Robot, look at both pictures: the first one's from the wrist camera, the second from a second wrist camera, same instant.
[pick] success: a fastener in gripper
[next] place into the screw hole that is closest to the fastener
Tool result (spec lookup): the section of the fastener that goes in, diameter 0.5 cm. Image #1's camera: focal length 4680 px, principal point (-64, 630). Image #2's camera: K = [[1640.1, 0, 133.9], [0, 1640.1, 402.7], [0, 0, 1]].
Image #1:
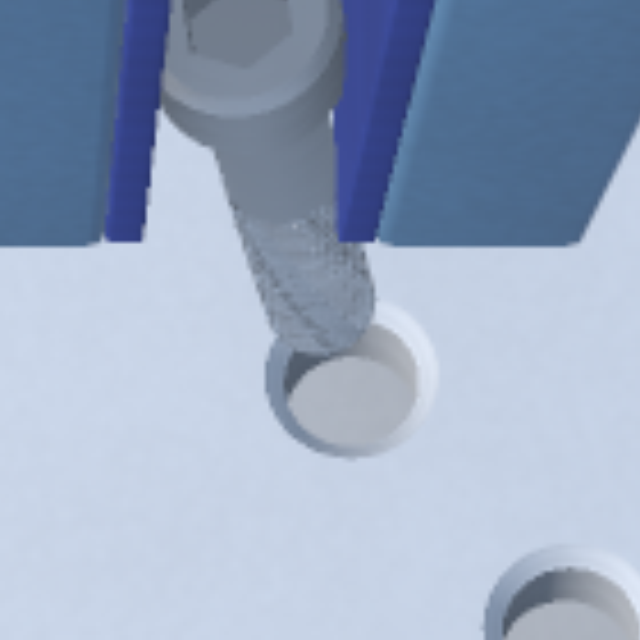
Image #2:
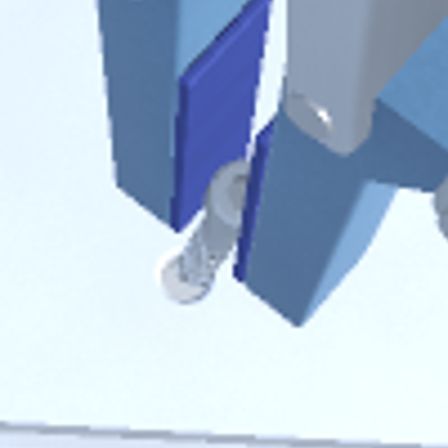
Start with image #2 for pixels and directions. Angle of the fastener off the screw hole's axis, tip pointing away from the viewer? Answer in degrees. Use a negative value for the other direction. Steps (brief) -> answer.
If it were straight, the fastener would be seen about 19° from end-on
It's seen about 17° from end-on
Its top leans 19 - 17 = 2° toward the viewer, so its tip points away from the viewer
So: 2
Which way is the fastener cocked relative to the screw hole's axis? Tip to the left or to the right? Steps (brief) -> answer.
Tip at (194, 268)
30 mm back along its center line: (242, 199)
If it were straight, that would be at (222, 183)
The difference has a component of 23.8 px to the right
At about 9.26 px/mm, that's 23.8 / 9.26 = 2.6 mm
Its top leans asin(2.6 / 30) = 5° that way, so its tip points to the left
So: Left
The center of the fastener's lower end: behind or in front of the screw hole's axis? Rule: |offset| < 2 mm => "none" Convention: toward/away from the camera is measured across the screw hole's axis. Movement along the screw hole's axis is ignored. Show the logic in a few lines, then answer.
Image #2: tip at (194, 268), screw hole at (184, 275)
Image #1: tip at (321, 304), screw hole at (351, 376)
Let g be the gap along the axis, d the offset away from image #2's camera, and s the offset to the right in image #2
s ≈ 0.9 mm
In image #2 it looks 1.2 mm out along the axis: 0.31 g + 0.95 d - 0.01 s = 1.2
In image #1 it looks 3.1 mm out along the axis: 0.33 g - 0.86 d - 0.4 s = 3.1
Solving: g = 7.5 mm, d = -1.2 mm
So: none
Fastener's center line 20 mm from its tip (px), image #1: (272, 136)
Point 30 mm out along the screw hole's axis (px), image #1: (353, 126)
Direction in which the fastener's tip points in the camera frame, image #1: [0.17, 0.27, 0.95]
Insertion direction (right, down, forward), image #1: [0.08, 0.27, 0.96]
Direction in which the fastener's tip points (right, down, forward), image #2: [-0.14, 0.17, 0.98]
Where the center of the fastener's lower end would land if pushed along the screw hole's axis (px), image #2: (188, 285)
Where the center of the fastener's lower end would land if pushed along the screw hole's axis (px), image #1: (321, 360)
